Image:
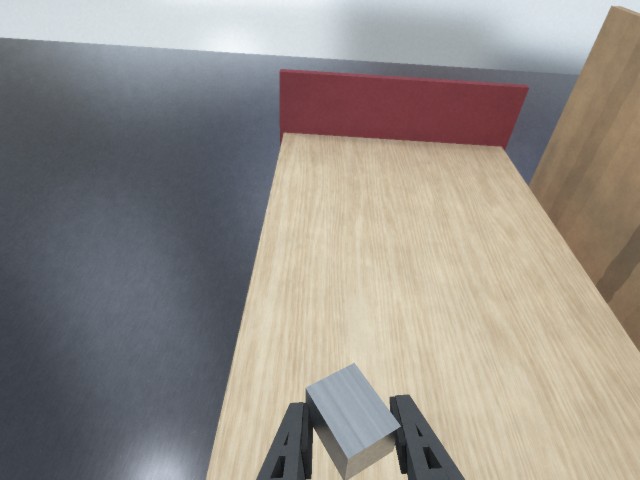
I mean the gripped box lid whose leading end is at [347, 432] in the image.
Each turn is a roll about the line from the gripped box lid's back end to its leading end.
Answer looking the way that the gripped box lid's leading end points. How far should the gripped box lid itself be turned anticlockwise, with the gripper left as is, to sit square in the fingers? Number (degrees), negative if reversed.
-29
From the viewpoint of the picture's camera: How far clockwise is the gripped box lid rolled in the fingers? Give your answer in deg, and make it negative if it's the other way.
-29
